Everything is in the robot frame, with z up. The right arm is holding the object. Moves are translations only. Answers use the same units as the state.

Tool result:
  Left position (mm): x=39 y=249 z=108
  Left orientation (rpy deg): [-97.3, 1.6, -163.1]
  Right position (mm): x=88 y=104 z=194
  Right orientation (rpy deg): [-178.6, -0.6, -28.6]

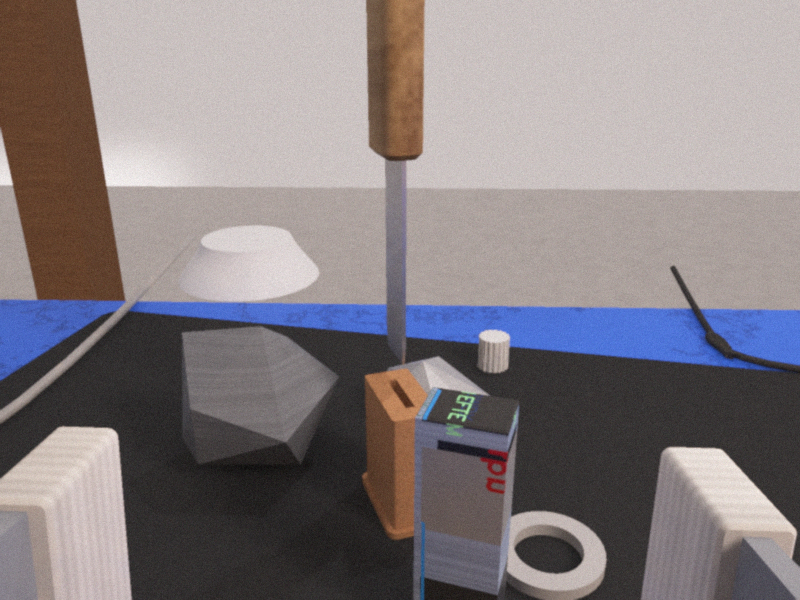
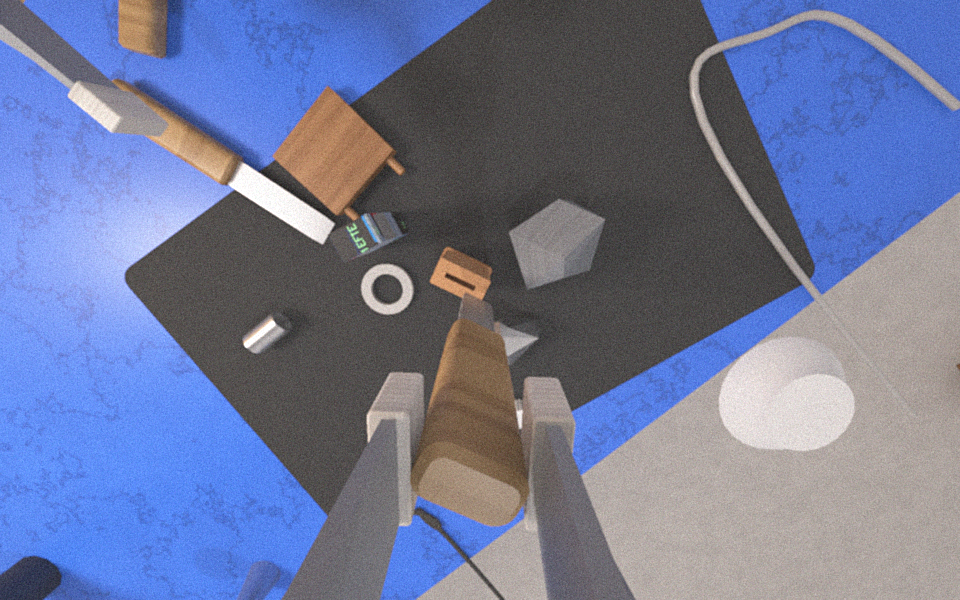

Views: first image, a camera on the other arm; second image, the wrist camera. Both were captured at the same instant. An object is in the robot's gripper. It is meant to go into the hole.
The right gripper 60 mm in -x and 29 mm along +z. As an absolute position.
x=28 y=104 z=223
